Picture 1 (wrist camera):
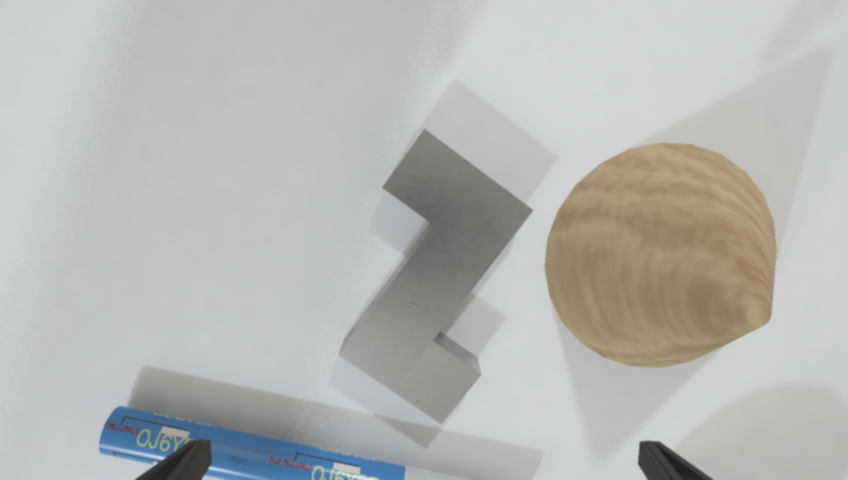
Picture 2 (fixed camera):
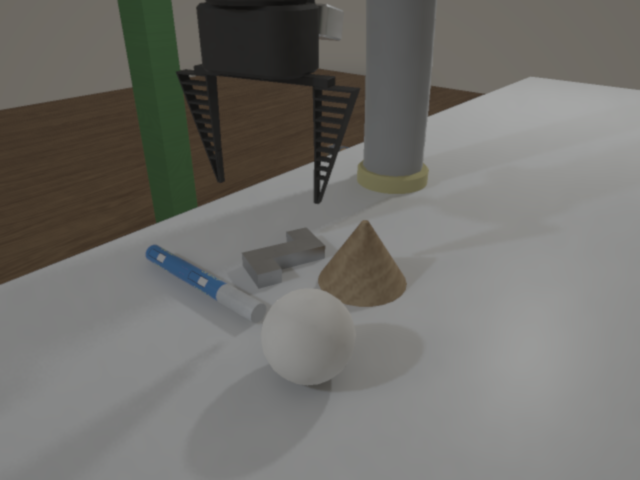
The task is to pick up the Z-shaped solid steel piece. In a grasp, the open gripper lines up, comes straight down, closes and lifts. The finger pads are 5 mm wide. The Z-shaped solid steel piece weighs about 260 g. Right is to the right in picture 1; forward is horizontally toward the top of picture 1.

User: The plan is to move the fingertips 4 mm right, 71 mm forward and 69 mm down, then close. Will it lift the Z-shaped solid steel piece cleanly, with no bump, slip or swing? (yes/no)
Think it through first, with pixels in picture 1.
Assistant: Open fingertips: [291, 111] and [585, 111]
Their height above the table: 8 mm
Way in: clear.
Between the pads: nothing. They close 2 mm to the side of it.
Answer: no
